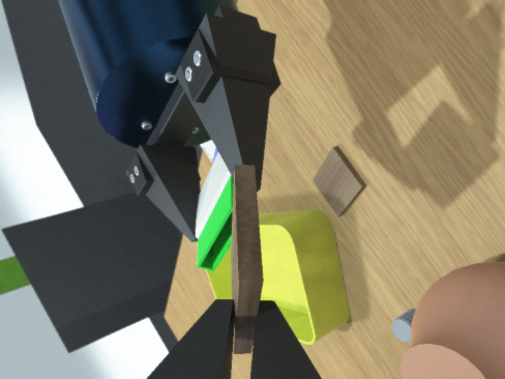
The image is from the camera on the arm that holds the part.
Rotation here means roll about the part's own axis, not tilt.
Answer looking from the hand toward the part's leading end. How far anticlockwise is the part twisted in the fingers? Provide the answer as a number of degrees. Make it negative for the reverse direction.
-7

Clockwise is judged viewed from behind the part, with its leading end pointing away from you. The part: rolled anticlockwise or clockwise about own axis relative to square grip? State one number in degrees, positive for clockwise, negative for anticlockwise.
+7
